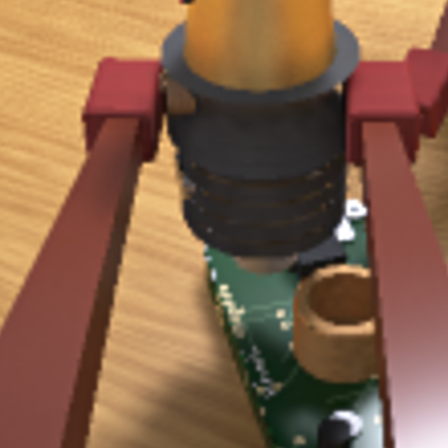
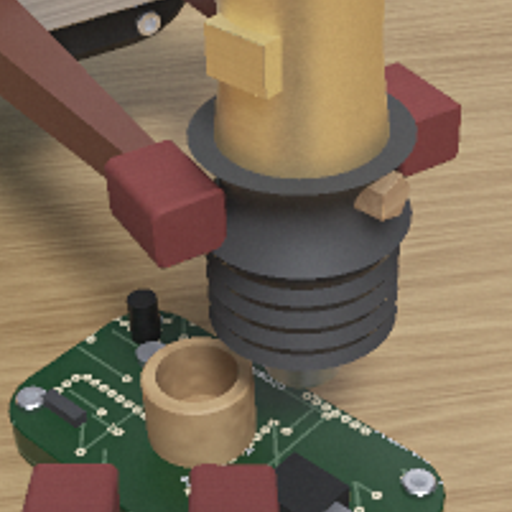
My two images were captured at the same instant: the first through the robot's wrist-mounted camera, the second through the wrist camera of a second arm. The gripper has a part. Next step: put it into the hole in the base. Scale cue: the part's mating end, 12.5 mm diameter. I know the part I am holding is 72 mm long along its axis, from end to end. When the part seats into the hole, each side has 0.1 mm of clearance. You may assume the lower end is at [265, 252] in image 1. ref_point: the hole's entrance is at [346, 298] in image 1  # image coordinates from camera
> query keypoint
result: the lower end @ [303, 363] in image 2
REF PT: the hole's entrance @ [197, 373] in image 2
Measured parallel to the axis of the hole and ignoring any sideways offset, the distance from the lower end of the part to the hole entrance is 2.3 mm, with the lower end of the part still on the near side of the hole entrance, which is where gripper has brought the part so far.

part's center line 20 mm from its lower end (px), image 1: [262, 159]
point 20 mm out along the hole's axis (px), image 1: [350, 206]
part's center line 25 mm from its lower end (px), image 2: [302, 226]
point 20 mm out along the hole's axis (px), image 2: [187, 268]
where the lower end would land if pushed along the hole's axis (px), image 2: [303, 374]
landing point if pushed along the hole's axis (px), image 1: [265, 262]
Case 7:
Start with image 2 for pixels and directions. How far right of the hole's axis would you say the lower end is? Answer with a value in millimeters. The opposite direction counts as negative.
16.0
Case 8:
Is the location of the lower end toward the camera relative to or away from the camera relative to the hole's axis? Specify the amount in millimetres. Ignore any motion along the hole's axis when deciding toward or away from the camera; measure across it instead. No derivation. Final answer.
1.6 mm toward
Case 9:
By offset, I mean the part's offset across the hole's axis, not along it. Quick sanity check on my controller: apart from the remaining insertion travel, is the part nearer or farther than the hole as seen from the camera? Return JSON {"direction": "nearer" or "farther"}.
{"direction": "nearer"}
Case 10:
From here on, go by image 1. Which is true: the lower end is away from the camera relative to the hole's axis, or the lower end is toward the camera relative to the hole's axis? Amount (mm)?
8.7 mm away
